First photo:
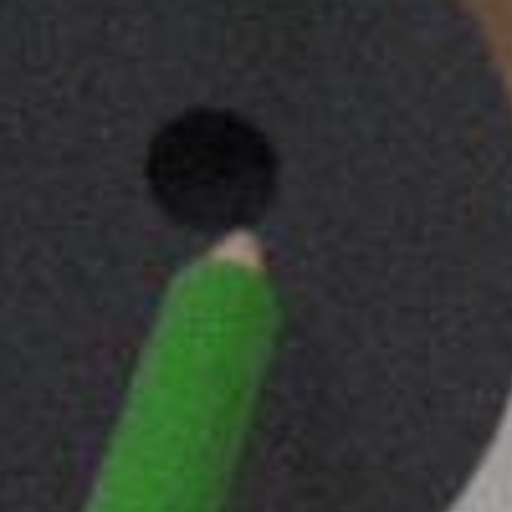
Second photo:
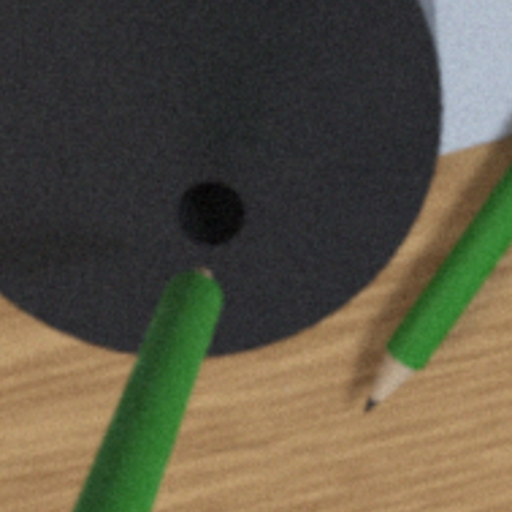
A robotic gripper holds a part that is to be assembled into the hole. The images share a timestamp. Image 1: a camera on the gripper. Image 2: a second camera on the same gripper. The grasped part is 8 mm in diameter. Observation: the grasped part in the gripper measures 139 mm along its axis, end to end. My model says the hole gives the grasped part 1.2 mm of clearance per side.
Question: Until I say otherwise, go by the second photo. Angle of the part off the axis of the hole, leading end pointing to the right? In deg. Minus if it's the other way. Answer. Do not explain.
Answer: 3.4
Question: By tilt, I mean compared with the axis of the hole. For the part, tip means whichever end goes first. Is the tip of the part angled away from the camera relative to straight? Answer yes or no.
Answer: yes
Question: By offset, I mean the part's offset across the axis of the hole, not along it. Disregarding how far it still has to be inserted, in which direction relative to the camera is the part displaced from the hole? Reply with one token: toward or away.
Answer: away
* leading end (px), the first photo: x=249, y=228
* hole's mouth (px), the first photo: x=212, y=171
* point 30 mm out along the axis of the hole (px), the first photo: x=174, y=336
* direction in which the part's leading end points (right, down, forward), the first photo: [0.13, -0.51, 0.85]
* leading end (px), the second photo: x=204, y=267
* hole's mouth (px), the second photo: x=211, y=213
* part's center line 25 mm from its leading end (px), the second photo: x=181, y=330
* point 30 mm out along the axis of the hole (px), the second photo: x=193, y=297
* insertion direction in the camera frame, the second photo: [0.04, -0.40, 0.92]
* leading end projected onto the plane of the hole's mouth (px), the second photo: x=211, y=236
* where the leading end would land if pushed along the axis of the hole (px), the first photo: x=260, y=168
